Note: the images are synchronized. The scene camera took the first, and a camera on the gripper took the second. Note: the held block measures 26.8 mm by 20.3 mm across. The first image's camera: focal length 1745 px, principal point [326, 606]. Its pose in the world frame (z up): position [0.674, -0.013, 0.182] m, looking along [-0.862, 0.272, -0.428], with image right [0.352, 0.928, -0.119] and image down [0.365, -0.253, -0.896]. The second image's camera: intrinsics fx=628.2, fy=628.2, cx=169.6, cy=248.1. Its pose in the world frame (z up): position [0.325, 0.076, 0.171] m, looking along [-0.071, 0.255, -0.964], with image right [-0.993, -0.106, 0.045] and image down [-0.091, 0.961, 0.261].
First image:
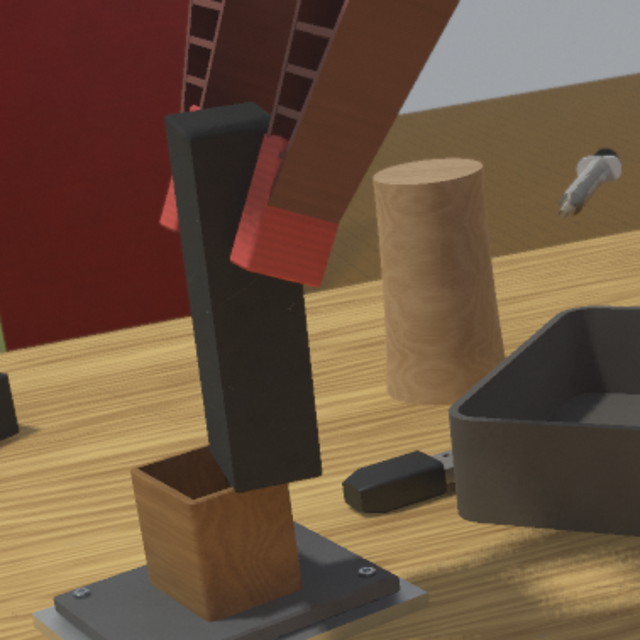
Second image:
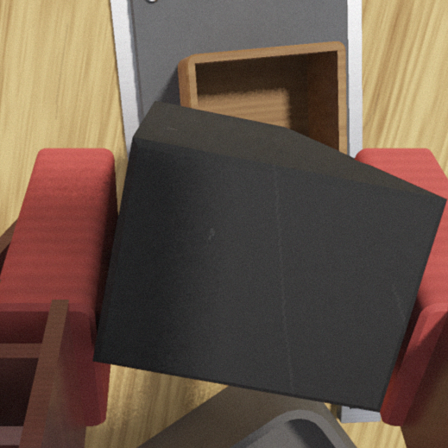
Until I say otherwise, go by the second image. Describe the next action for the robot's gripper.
Swing the held block's back end 3 degrees right, pivoting on its leading end. Roll it 16 degrees counterclockwise, as seen from its back end. Shift the held block 12.5 mm right and 9.8 mm up in the image. Then push it straight in.

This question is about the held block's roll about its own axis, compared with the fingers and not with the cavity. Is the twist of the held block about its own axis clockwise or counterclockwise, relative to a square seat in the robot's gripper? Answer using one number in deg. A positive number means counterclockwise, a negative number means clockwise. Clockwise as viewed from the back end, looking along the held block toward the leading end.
-11

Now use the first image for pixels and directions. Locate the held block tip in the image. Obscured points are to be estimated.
[265, 465]

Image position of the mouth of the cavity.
[206, 469]

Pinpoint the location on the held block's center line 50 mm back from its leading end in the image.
[239, 254]

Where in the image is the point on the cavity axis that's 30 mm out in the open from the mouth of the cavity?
[187, 347]

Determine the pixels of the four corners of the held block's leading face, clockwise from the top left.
[213, 453], [290, 438], [319, 476], [238, 493]

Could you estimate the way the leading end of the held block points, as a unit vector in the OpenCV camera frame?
[0.09, 0.88, 0.46]

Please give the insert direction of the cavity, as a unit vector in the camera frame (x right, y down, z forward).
[0.12, 0.90, 0.43]

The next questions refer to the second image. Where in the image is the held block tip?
[209, 162]

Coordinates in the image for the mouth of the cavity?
[268, 113]

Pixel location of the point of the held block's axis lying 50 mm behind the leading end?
[232, 213]

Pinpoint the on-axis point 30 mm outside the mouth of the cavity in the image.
[305, 123]

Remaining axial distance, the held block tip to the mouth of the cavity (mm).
2.1 mm

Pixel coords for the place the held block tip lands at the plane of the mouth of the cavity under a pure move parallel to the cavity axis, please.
[208, 161]

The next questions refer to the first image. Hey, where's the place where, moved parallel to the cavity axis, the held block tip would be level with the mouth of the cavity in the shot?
[266, 473]

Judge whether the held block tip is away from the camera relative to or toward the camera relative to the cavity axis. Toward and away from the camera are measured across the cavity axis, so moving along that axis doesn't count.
Toward

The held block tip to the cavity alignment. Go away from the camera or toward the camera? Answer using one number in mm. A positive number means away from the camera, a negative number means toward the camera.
8.1
